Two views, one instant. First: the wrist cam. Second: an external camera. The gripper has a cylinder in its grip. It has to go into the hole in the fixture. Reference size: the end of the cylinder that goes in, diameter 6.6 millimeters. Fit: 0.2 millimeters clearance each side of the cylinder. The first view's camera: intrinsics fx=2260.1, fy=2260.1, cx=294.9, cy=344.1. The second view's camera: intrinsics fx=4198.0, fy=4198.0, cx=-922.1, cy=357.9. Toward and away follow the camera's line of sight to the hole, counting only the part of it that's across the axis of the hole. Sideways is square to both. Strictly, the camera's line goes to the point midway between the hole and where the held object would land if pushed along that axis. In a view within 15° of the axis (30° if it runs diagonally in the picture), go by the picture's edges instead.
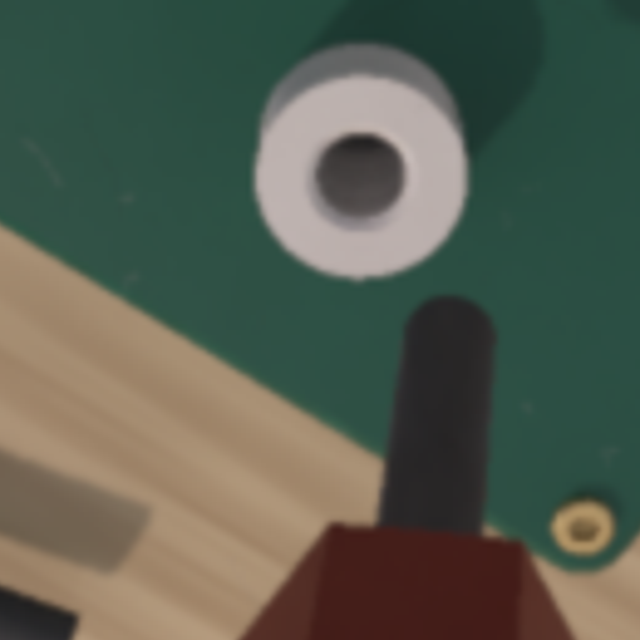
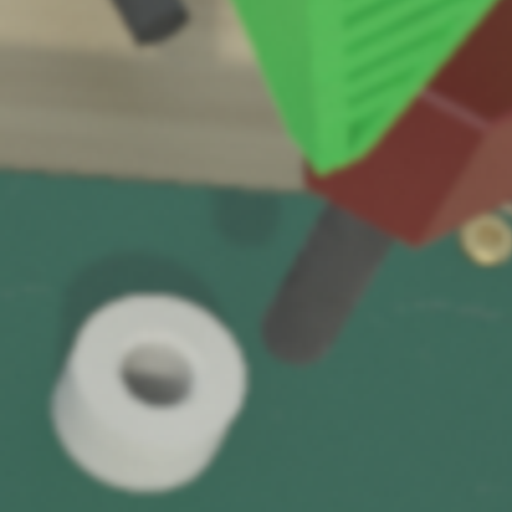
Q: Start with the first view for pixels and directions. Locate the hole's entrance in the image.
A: (361, 178)
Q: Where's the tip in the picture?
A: (449, 337)
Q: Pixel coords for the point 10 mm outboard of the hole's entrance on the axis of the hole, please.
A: (361, 222)
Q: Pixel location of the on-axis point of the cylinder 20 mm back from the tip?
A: (435, 473)
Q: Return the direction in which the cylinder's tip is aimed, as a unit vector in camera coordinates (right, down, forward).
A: [0.11, -0.43, 0.90]
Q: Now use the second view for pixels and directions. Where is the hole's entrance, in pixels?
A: (159, 370)
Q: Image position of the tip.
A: (296, 331)
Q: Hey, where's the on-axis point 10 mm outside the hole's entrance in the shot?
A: (183, 320)
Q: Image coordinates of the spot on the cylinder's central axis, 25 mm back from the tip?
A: (361, 220)
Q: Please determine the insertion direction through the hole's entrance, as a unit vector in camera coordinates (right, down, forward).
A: [0.00, 0.46, 0.89]
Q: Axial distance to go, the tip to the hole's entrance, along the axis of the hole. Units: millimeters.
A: 14.1 mm
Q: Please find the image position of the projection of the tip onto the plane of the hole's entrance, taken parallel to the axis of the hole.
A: (258, 401)
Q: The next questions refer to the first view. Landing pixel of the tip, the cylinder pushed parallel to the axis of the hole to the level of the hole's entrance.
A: (442, 268)
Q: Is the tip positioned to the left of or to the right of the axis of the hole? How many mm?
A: 5.8 mm right
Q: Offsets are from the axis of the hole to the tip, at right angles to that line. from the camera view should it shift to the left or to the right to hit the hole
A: to the left
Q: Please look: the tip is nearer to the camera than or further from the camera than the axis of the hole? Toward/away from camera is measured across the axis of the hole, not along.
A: Further
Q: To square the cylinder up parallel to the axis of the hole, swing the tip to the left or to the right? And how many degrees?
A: 5° left
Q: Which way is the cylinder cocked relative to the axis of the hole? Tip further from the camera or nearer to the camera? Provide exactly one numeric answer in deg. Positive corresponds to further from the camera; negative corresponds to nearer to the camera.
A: -3
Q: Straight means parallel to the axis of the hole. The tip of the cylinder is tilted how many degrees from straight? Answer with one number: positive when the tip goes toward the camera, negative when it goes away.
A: +3°
